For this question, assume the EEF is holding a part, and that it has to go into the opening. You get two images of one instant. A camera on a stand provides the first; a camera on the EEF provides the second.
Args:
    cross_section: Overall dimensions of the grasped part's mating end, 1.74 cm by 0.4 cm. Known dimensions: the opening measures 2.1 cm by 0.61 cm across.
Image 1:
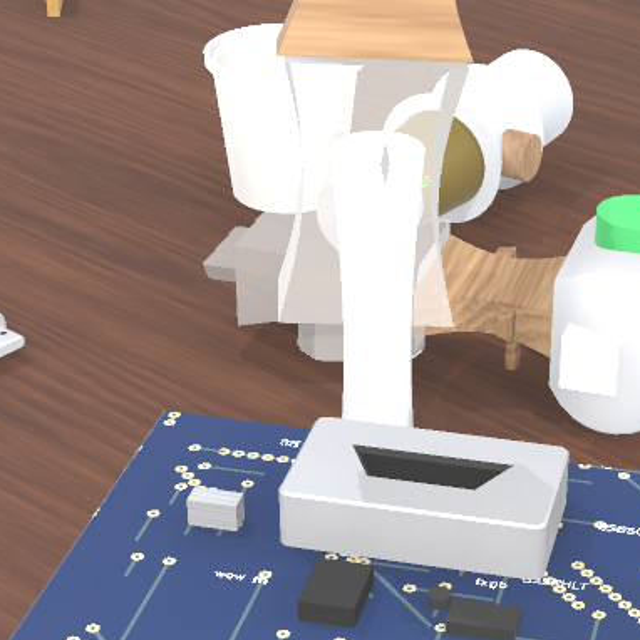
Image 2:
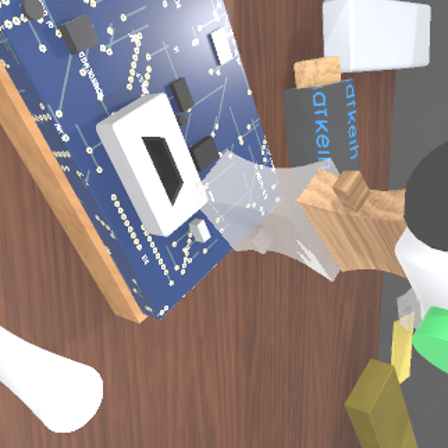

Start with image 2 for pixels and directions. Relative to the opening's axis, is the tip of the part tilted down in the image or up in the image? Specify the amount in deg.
3.8 degrees up
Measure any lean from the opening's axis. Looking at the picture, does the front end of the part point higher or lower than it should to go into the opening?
higher
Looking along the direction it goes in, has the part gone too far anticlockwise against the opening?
Yes
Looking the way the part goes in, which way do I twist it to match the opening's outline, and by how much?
Clockwise, 16.9°
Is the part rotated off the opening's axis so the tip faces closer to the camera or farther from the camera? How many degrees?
7.0 degrees farther
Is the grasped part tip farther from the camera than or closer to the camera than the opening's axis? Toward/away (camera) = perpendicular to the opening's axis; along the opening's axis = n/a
Farther
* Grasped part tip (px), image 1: (361, 356)
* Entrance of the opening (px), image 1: (426, 468)
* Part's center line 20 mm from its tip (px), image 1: (367, 216)
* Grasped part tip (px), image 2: (214, 199)
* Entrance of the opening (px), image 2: (165, 166)
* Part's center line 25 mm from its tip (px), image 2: (276, 211)
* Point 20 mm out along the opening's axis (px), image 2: (214, 168)
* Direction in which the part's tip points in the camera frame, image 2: [-0.63, -0.22, 0.74]
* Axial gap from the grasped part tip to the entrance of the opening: 16.2 mm
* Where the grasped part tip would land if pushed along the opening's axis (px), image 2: (176, 195)
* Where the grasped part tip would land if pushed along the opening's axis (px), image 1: (362, 457)
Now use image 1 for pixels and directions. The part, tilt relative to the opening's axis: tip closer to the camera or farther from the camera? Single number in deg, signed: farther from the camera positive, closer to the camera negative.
-7.6
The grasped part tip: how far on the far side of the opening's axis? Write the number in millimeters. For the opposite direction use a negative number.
3.0
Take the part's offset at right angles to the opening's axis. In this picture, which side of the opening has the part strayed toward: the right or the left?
It has strayed toward the left.
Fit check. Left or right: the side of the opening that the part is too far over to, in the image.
Left
